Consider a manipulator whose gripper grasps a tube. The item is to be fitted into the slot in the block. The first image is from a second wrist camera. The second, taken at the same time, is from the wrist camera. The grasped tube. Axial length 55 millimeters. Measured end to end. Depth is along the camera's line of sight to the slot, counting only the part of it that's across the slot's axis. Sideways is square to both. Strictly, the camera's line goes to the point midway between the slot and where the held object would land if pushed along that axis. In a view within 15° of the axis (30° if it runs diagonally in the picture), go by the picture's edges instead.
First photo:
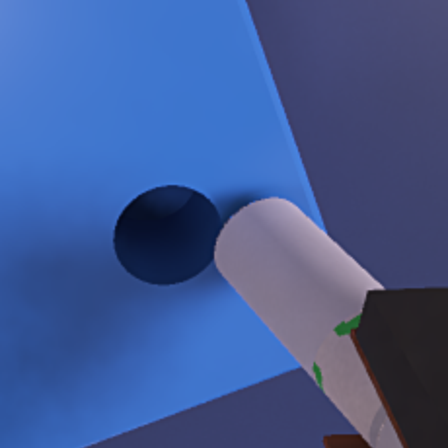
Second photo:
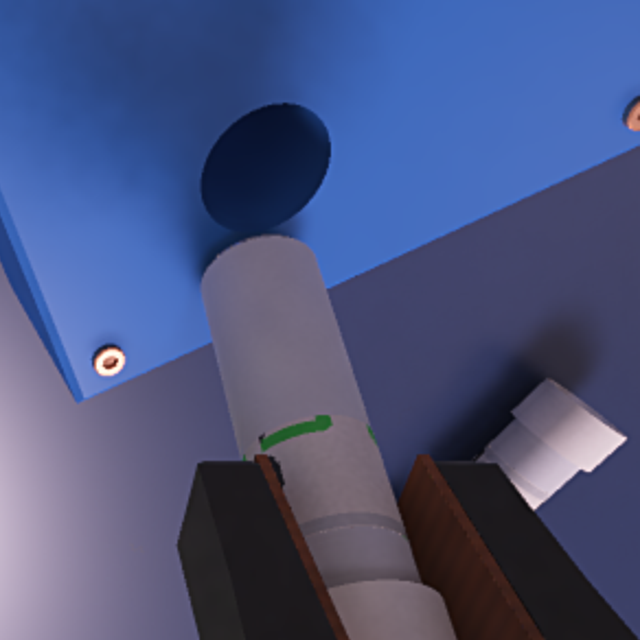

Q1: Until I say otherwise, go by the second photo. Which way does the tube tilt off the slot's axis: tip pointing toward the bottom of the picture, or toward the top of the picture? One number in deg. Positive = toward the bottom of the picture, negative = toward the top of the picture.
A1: -19
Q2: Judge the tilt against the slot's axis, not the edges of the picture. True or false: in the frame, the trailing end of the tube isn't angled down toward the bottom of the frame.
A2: False
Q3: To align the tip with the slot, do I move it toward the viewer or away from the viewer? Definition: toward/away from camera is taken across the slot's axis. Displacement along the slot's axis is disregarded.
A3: toward
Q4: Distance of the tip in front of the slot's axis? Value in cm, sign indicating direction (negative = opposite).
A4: -0.81
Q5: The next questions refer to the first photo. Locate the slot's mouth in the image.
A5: [167, 236]
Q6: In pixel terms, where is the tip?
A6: [255, 237]
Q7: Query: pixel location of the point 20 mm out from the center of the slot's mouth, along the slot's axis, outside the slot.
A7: [186, 300]
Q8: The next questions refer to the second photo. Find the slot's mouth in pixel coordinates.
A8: [265, 170]
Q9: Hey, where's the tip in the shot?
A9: [256, 272]
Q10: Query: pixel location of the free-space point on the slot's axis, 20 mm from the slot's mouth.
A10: [351, 244]
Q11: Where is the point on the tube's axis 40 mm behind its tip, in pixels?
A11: [336, 557]
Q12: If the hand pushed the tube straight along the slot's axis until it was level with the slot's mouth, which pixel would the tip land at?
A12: [248, 264]
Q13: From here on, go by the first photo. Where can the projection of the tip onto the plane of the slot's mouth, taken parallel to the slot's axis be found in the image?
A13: [252, 231]
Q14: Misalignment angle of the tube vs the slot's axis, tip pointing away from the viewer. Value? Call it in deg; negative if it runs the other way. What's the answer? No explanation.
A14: -15
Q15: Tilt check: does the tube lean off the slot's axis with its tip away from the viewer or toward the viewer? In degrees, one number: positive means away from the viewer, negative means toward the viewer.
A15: -15
